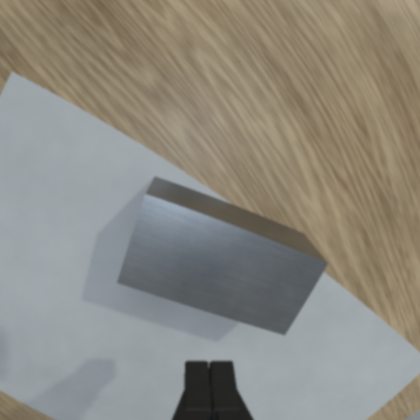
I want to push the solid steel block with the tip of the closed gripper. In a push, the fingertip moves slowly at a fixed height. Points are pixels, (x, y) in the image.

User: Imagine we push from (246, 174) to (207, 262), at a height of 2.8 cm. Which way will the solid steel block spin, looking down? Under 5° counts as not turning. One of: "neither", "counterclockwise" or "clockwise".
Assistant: counterclockwise
